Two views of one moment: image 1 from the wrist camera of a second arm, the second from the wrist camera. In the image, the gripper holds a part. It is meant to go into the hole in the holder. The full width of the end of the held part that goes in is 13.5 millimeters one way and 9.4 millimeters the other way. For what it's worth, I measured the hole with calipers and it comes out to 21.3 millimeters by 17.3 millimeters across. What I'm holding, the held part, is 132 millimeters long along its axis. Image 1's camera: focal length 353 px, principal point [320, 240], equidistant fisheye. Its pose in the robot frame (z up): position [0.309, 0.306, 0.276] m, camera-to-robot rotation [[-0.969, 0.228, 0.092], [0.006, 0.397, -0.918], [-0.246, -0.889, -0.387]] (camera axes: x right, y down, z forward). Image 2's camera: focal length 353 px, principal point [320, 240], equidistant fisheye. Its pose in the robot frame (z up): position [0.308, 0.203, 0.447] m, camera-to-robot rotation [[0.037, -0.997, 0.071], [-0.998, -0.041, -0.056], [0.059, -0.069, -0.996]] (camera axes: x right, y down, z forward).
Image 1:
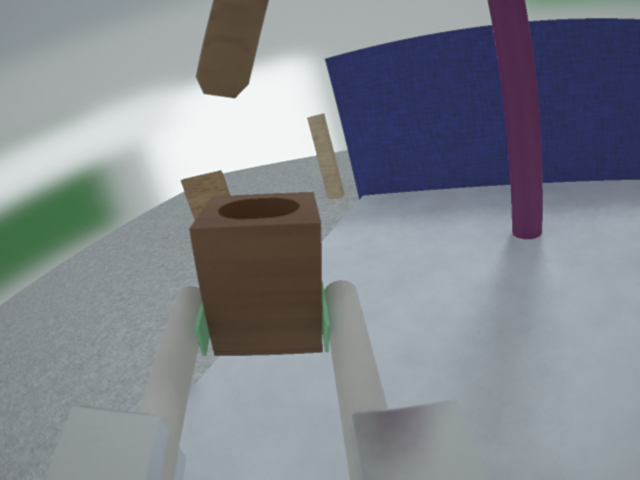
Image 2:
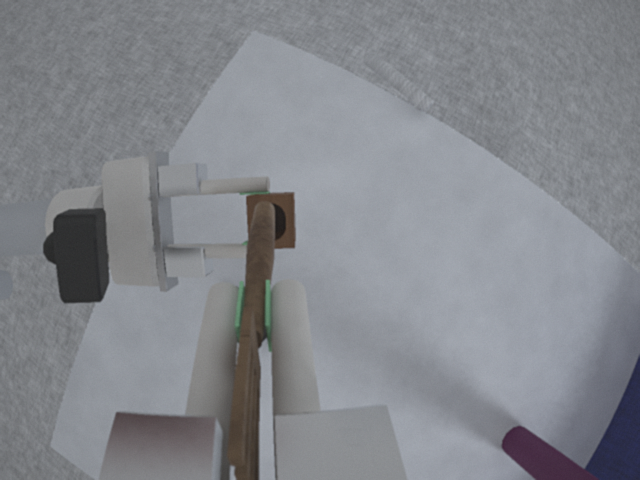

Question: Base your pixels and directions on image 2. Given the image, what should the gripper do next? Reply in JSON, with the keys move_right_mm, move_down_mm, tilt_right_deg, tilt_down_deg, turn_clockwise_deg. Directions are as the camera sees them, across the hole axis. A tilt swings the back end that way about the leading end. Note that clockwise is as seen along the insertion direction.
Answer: {"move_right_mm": -0.1, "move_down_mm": 8.2, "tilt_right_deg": -3, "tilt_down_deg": -13, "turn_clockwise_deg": 0}
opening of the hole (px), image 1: [258, 207]
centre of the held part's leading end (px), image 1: [219, 96]
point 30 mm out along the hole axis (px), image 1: [252, 89]
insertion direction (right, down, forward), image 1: [0.01, 0.92, 0.39]
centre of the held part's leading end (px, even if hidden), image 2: [265, 212]
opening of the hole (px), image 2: [270, 222]
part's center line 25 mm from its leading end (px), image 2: [262, 231]
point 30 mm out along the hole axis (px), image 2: [264, 229]
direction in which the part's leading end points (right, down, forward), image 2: [-0.11, -0.39, 0.92]
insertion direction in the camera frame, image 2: [-0.05, -0.17, 0.98]
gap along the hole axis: 29 mm
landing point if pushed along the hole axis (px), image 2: [270, 207]
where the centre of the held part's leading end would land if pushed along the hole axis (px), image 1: [227, 208]
